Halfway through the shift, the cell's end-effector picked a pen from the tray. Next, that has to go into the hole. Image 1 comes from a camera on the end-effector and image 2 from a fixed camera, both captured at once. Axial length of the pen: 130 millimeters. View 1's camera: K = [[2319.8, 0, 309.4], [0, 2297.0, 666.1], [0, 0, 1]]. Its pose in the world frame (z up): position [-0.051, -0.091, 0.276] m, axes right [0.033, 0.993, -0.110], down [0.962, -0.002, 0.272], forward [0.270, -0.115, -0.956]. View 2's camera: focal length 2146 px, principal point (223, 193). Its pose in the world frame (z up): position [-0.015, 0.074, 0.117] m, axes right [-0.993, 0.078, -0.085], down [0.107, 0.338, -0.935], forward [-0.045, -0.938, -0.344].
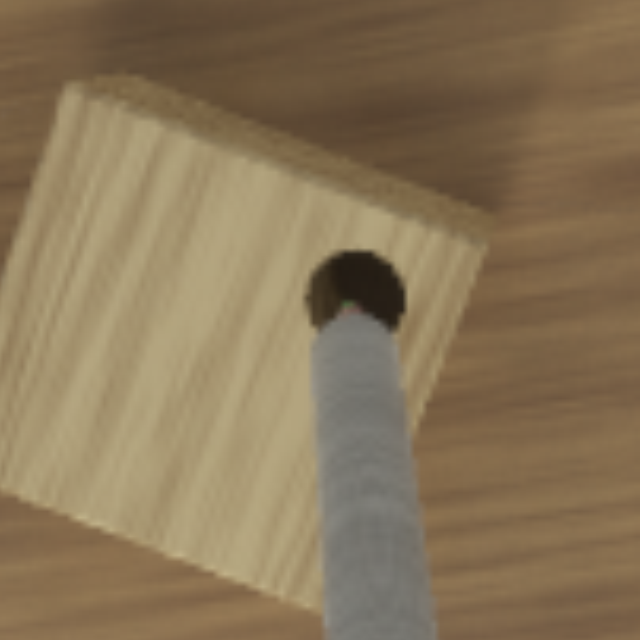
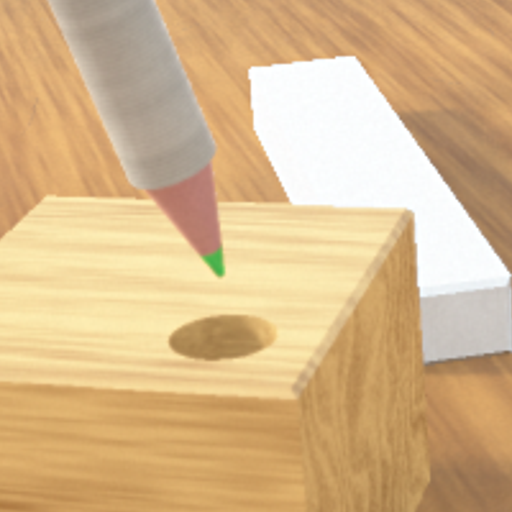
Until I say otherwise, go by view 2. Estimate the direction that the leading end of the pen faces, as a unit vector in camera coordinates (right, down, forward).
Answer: [0.35, 0.82, 0.45]
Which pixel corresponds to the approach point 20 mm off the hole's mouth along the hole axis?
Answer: (204, 139)
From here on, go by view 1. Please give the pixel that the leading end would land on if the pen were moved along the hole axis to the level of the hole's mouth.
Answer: (355, 296)
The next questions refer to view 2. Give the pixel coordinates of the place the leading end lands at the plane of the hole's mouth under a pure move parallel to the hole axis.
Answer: (227, 336)
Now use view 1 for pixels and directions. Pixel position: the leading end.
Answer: (349, 303)
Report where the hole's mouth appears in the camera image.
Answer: (355, 300)
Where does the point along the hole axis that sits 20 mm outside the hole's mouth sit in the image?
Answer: (336, 324)
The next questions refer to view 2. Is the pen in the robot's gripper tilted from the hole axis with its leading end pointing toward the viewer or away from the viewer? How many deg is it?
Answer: Away, 8 deg
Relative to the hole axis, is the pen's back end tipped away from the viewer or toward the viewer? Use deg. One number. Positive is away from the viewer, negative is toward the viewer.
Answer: -8
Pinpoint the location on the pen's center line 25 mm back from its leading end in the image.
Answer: (123, 50)
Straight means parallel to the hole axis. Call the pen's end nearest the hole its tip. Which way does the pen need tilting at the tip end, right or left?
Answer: Left
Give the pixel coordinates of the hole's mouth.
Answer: (223, 337)
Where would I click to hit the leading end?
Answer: (221, 275)
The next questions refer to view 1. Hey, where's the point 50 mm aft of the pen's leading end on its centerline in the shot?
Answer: (371, 538)
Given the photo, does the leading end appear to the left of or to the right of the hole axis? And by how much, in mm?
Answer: Left, 0.1 mm
